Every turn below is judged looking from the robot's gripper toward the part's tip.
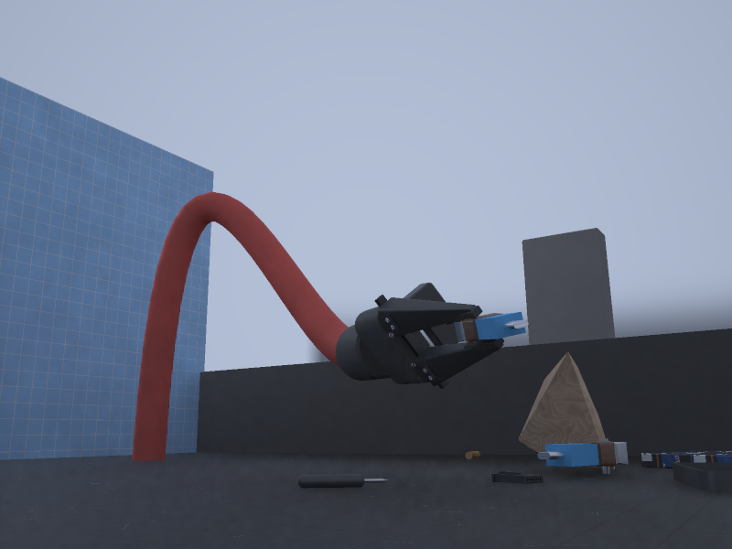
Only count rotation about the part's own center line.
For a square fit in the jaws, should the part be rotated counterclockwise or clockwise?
clockwise
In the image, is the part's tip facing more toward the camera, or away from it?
toward
